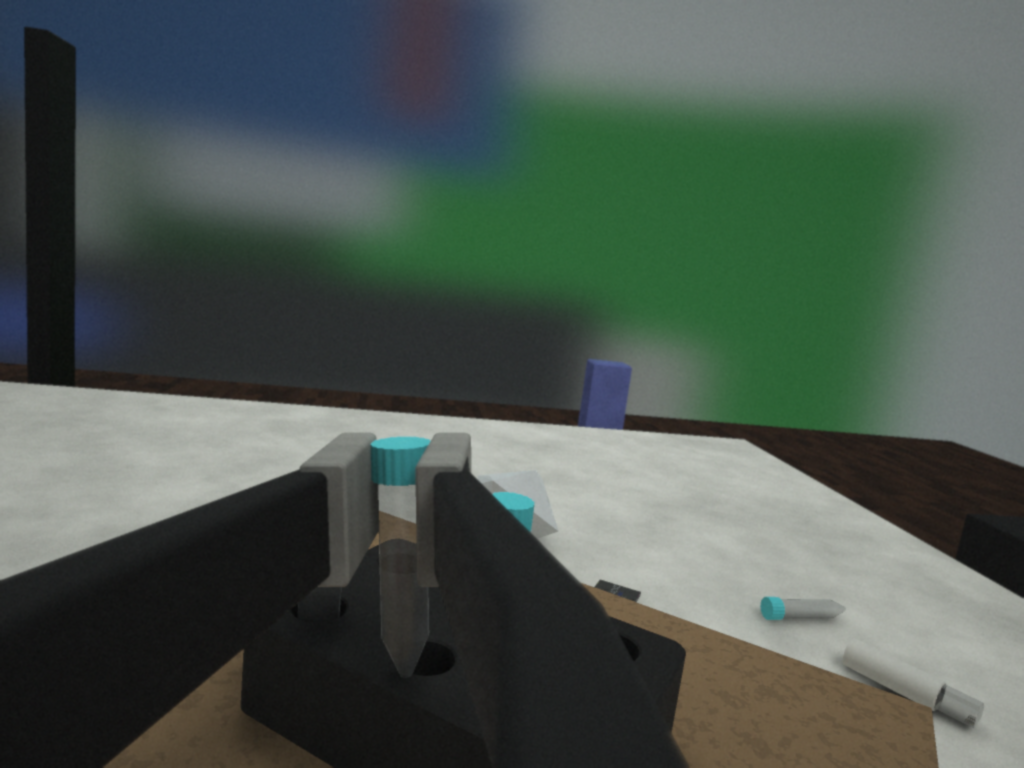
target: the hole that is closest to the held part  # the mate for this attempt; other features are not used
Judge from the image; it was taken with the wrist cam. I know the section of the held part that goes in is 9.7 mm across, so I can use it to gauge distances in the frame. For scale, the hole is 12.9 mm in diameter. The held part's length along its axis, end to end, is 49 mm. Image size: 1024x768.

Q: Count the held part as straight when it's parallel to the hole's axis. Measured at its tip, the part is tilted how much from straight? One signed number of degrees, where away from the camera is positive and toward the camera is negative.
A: -4°

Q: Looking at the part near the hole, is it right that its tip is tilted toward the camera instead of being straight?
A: Yes

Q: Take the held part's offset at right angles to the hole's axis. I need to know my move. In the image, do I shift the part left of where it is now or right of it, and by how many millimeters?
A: Right of it, 3.7 mm

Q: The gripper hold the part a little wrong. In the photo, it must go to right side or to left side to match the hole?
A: Right side

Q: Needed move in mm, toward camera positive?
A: -7.3 mm

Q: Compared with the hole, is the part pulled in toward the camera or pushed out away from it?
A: Pulled in

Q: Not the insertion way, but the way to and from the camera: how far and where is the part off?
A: 7.3 mm too close to the camera

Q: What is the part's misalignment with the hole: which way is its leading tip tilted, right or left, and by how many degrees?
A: Right, 7 degrees

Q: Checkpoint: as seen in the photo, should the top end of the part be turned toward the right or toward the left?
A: right

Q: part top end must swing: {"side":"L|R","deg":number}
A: {"side":"R","deg":7}
